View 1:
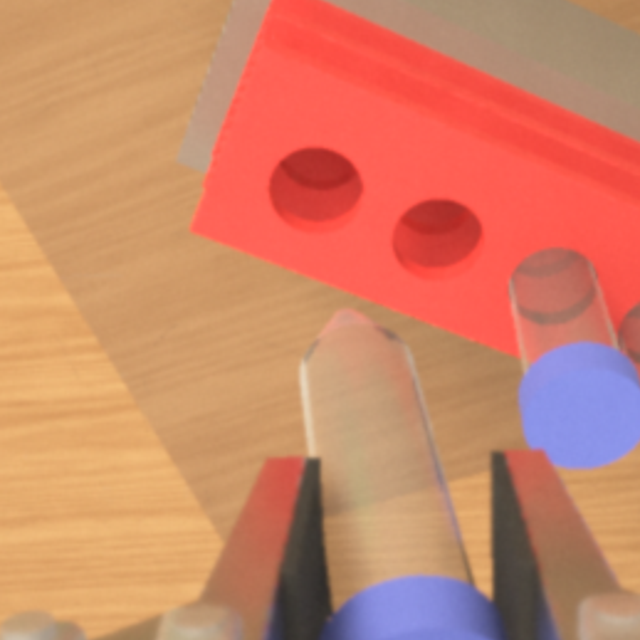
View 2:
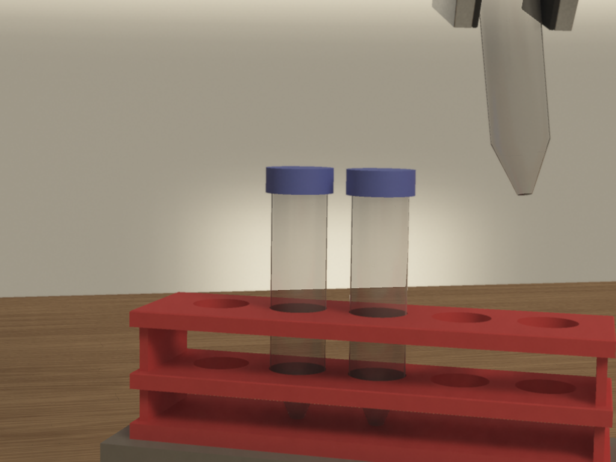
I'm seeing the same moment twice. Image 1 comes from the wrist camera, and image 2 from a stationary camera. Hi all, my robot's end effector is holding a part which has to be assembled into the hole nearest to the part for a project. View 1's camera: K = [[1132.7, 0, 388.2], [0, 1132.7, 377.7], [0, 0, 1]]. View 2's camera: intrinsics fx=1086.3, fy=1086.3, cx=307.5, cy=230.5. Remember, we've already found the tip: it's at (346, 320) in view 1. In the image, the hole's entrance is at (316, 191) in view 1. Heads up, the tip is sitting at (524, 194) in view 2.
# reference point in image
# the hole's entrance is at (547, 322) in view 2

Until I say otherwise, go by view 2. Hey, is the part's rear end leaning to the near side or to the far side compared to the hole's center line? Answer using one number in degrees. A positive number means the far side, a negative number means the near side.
-4
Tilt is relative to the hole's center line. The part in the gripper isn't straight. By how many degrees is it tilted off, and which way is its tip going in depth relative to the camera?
4°, tip away from the camera
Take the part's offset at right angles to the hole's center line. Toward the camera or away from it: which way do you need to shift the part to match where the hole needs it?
Toward
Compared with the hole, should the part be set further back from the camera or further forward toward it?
Further forward
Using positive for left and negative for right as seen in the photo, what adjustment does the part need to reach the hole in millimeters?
-8 mm
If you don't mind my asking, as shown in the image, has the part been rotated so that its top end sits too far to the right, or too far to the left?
Its top end sits 6° too far to the left.
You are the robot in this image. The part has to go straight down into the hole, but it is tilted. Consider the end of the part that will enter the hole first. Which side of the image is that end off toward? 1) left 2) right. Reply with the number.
2
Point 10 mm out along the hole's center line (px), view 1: (313, 214)
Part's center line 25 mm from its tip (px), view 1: (362, 401)
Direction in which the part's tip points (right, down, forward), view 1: [-0.13, -0.55, 0.82]
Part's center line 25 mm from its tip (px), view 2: (518, 115)
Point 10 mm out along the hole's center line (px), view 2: (548, 290)
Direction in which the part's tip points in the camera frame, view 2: [0.11, 0.98, 0.14]
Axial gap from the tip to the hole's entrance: 40 mm
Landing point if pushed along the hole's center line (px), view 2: (520, 319)
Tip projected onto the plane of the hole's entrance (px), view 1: (351, 215)
